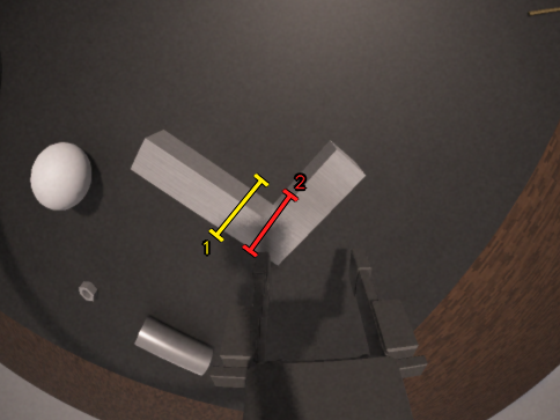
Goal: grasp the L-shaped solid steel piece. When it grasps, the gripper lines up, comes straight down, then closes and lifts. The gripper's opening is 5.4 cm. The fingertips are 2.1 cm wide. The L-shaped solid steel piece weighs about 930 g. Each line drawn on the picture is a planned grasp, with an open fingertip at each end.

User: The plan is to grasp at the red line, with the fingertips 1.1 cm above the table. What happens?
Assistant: A finger hits the L-shaped solid steel piece on the way in.
